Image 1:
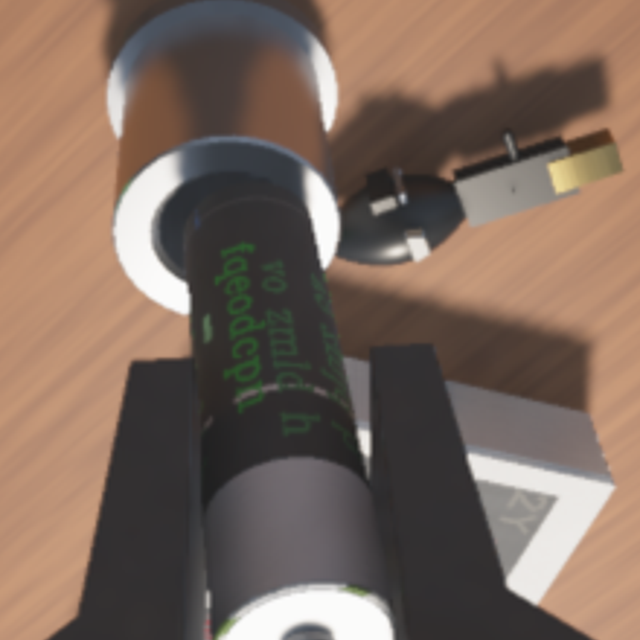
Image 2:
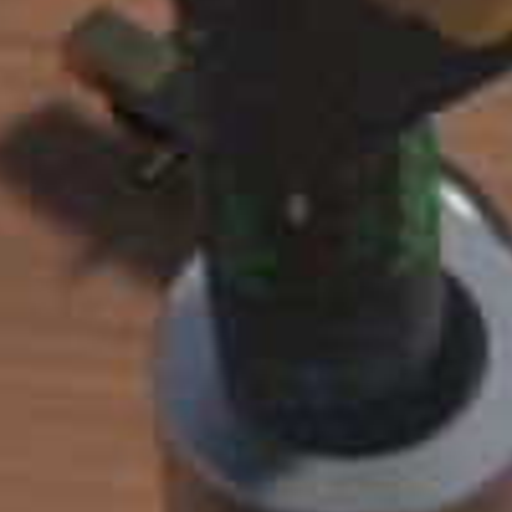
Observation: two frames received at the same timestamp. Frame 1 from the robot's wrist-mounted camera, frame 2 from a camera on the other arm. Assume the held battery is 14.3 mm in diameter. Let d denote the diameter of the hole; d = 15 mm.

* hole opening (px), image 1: [226, 233]
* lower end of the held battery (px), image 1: [249, 233]
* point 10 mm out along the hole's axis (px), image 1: [228, 294]
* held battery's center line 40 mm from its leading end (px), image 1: [292, 539]
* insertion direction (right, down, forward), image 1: [-0.08, -0.48, 0.88]
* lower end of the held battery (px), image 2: [327, 318]
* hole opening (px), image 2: [352, 348]
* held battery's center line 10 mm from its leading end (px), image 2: [318, 211]
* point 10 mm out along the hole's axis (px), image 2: [349, 247]
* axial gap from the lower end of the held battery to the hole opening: 0.5 mm
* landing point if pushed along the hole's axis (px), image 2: [327, 323]
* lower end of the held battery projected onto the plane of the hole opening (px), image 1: [249, 230]

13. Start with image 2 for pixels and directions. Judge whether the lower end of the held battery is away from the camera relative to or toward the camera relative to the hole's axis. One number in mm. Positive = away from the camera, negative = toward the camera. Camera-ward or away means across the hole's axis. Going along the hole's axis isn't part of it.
1.9

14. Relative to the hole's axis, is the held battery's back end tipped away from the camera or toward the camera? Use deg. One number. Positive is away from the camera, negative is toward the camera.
3

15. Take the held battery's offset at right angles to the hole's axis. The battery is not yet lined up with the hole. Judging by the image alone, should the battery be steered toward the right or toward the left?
Toward the right

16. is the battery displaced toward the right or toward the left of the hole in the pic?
toward the left

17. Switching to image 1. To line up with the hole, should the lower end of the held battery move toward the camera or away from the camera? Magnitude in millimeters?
away, 0.2 mm
